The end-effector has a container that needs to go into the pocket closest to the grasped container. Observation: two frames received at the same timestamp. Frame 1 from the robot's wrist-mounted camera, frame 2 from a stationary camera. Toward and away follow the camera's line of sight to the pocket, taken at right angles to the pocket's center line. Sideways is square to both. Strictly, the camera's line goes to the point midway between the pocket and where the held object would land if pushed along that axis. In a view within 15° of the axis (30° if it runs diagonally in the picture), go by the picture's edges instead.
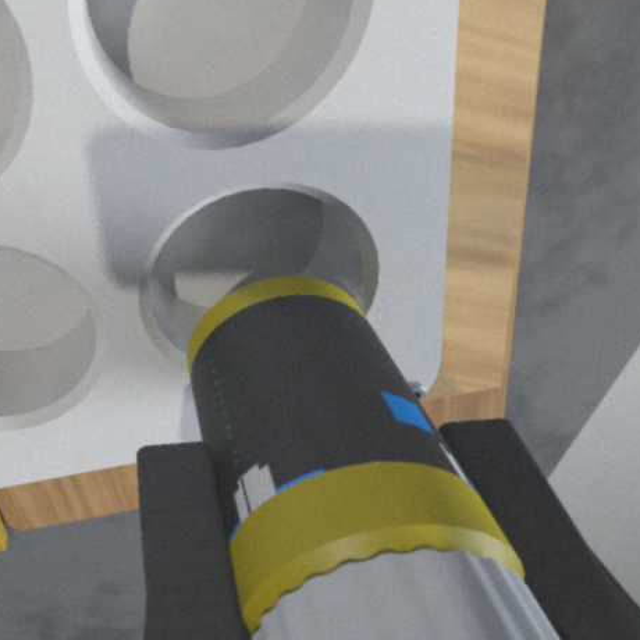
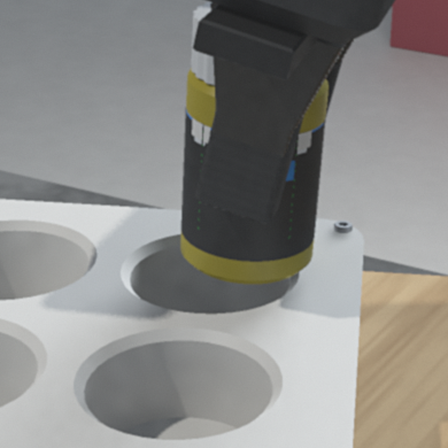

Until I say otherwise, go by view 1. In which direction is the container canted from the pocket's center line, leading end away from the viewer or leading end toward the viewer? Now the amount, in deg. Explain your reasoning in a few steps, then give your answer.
If it were straight, the container would be seen about 42° from end-on
It's seen about 44° from end-on
Its tail end leans 44 - 42 = 2° away from the viewer, so its leading end points toward the viewer
Answer: Toward, 2 degrees

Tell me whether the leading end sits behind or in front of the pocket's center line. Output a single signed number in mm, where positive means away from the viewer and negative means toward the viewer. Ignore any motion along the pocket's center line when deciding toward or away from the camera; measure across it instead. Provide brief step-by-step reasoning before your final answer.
View 1: leading end at [273, 342], pocket at [258, 292]
View 2: leading end at [246, 256], pocket at [210, 270]
Let g be the gap along the axis, d the offset away from view 1's camera, and s the offset to the right in view 1
s ≈ -1.1 mm
In view 1 it looks 8.9 mm out along the axis: 0.6 g + 0.8 d + 0.01 s = 8.9
In view 2 it looks 3.2 mm out along the axis: 0.89 g + 0.04 d + 0.46 s = 3.2
Solving: g = 3.8 mm, d = 8.3 mm
Answer: 8.3

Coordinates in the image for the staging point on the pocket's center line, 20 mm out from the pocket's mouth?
[293, 370]

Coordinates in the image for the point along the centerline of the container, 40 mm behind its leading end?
[365, 574]

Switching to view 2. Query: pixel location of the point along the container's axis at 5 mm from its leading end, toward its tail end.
[247, 237]

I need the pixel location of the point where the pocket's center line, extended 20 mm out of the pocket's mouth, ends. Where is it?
[210, 192]

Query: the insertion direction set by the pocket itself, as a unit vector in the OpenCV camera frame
[-0.05, 0.89, 0.45]

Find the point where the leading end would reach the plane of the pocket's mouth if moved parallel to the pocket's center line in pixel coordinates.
[246, 270]

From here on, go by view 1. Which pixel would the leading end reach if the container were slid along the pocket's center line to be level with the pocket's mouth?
[267, 329]
